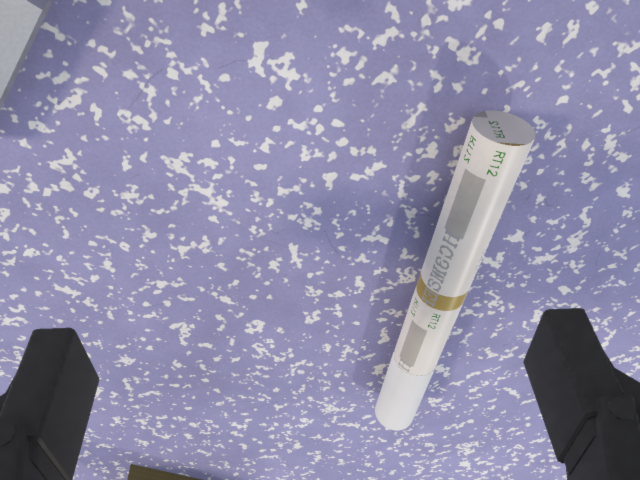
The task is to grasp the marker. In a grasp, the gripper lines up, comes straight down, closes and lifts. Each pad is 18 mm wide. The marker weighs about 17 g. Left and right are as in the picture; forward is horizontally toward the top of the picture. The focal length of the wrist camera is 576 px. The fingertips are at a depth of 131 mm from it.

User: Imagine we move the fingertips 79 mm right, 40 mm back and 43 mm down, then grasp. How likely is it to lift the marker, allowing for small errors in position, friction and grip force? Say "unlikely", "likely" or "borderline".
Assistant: borderline
